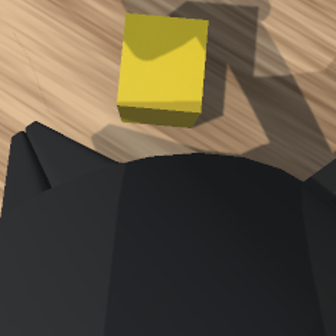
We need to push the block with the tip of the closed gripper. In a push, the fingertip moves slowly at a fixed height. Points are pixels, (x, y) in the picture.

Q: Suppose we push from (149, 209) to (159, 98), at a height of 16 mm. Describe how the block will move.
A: It slides along with almost no turn.

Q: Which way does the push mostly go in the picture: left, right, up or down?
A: up
